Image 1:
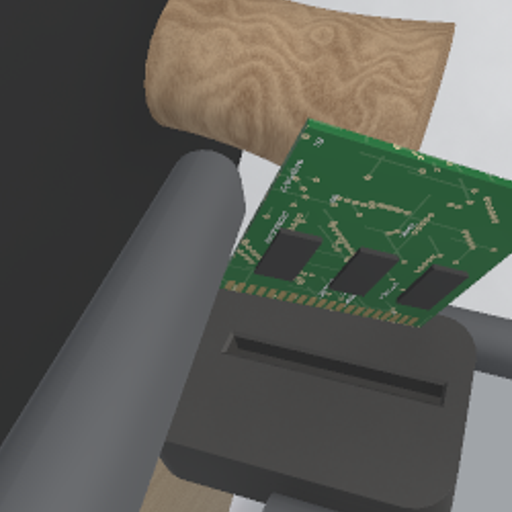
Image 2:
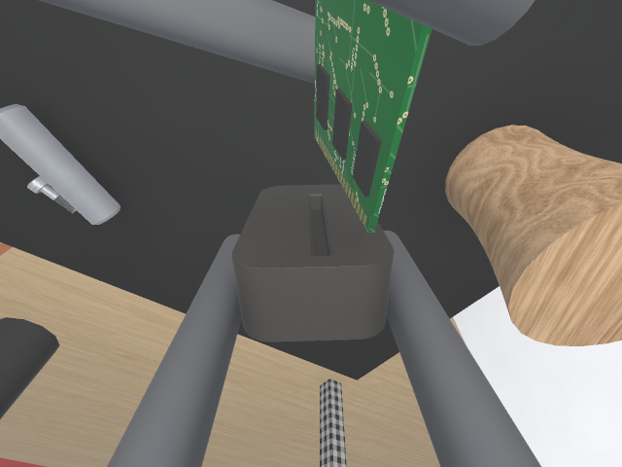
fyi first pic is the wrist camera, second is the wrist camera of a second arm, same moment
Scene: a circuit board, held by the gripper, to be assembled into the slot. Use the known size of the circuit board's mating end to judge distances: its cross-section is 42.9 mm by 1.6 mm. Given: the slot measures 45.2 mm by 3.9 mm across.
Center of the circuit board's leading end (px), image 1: (324, 305)
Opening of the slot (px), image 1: (331, 366)
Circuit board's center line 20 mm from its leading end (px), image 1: (365, 259)
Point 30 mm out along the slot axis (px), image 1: (319, 279)
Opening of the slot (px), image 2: (318, 217)
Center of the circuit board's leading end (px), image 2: (339, 178)
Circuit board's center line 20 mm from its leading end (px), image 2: (346, 114)
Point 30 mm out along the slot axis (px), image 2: (317, 108)
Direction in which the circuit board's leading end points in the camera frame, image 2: [0.00, 0.61, 0.79]
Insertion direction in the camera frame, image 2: [0.02, 0.90, 0.43]
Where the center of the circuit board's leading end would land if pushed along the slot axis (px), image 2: (339, 213)
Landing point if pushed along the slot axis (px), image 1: (328, 334)

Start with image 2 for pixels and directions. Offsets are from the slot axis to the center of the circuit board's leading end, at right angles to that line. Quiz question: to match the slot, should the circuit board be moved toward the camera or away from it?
Toward it

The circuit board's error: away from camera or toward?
Away from the camera.

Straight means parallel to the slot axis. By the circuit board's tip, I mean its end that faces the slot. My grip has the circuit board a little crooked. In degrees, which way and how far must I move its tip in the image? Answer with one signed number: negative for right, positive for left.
-2°

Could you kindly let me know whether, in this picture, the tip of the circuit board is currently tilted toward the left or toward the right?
The tip is tilted toward the left.

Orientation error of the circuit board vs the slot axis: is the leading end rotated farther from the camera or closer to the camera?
Farther

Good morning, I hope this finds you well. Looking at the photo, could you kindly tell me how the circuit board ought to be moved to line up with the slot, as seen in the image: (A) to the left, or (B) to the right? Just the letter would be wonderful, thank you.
A

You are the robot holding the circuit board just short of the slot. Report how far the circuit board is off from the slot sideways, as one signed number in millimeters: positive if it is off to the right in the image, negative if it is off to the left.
+6 mm

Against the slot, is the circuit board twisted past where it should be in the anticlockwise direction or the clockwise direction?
anticlockwise

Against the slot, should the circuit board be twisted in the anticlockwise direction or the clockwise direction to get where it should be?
clockwise
